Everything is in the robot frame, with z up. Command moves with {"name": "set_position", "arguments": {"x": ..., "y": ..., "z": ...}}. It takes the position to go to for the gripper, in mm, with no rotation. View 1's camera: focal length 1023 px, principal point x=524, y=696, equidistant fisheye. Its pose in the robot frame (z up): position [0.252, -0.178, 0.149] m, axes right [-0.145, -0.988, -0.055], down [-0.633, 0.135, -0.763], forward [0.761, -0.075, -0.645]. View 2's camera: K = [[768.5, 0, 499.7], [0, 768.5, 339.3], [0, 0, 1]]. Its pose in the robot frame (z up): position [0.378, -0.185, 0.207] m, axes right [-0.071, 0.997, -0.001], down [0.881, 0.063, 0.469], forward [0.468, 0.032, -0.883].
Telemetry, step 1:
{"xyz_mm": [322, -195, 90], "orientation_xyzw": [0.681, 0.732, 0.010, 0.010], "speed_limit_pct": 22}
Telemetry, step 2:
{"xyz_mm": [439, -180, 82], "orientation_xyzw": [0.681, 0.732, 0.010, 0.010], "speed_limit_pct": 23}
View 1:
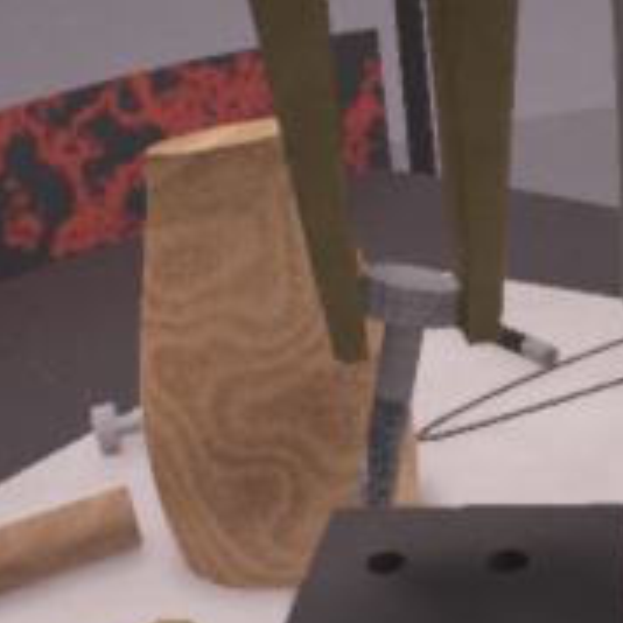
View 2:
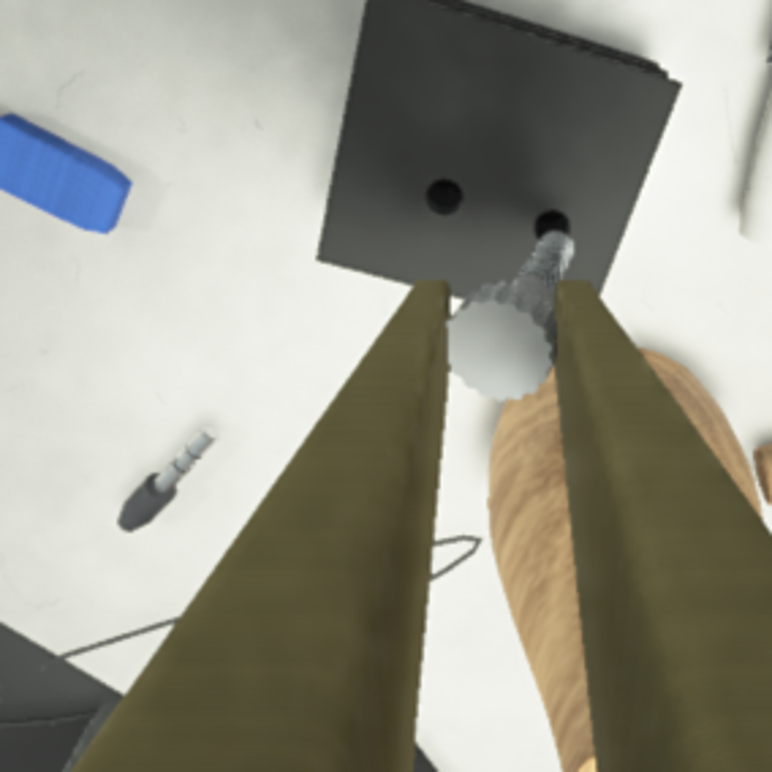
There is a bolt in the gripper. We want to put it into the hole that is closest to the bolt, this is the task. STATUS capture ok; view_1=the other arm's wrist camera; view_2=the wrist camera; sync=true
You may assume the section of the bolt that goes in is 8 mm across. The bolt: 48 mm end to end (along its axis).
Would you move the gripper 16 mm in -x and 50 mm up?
{"name": "set_position", "arguments": {"x": 423, "y": -180, "z": 132}}

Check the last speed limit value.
23%
